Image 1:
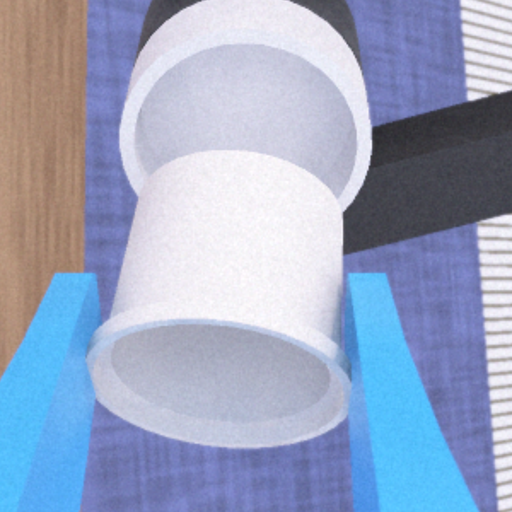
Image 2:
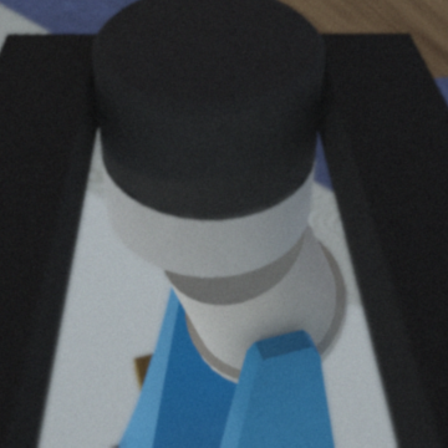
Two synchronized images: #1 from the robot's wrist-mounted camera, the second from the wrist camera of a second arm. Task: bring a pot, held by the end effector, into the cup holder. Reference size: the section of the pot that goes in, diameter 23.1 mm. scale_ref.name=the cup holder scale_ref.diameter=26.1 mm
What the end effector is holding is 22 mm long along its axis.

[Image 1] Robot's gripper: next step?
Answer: Tilt the pot's tail end 4 degrees to the right and 20 degrees nearer to the camera, pivoting on its leading end. Move the pot 3.8 mm nearer to the camera. Then guide it straight in.
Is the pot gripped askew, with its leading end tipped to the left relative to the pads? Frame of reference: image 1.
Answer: no
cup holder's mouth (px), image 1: (245, 148)
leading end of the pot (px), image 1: (240, 217)
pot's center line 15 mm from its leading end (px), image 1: (225, 331)
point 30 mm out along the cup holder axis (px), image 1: (239, 305)
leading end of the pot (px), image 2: (229, 231)
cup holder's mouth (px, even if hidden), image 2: (207, 194)
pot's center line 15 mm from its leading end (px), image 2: (255, 281)
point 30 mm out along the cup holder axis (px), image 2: (207, 331)
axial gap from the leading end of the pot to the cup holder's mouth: 9.1 mm
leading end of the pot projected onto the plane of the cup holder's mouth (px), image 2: (230, 186)
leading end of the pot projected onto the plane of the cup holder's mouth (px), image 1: (242, 175)
